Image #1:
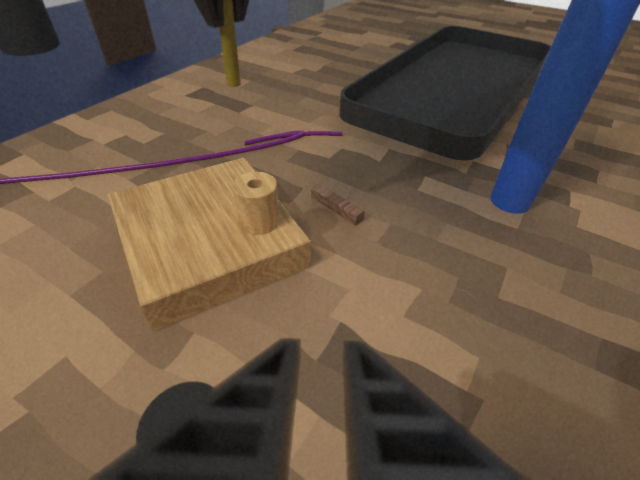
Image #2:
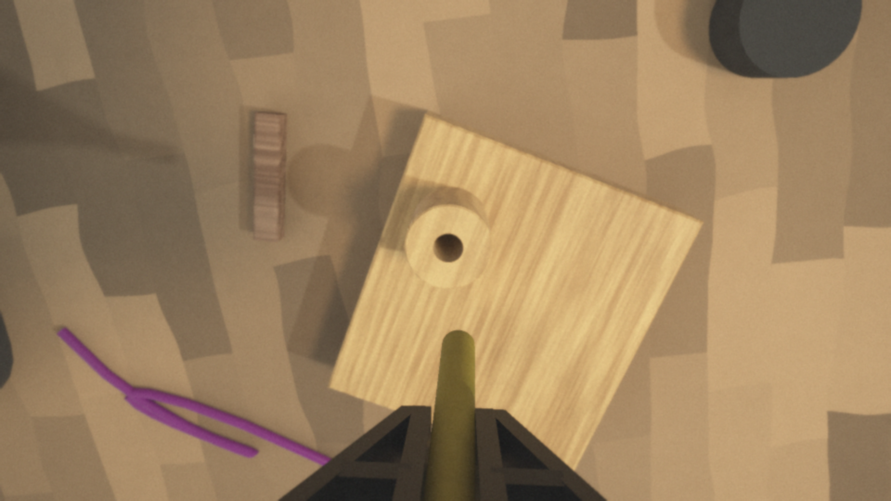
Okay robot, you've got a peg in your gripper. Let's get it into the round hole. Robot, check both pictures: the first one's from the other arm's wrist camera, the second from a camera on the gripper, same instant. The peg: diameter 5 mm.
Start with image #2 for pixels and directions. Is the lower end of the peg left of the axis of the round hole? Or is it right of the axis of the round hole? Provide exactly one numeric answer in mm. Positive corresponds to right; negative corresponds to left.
2.8

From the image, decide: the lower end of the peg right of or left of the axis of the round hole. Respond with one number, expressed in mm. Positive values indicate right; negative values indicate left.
2.8

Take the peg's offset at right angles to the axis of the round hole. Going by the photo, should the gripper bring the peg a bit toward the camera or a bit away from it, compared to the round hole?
A bit toward the camera, 2.2 mm.

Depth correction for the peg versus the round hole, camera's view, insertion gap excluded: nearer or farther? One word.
nearer
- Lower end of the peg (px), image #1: (233, 84)
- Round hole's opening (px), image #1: (254, 183)
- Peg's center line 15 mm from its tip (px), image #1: (228, 39)
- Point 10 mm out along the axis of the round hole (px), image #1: (252, 164)
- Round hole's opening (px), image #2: (448, 248)
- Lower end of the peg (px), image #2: (458, 345)
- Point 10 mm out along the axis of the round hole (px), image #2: (447, 261)
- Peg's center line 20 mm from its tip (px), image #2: (454, 419)
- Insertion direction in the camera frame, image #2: [0.03, -0.28, 0.96]
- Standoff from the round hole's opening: 44.4 mm
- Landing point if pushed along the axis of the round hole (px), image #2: (460, 258)
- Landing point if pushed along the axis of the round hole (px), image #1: (246, 184)
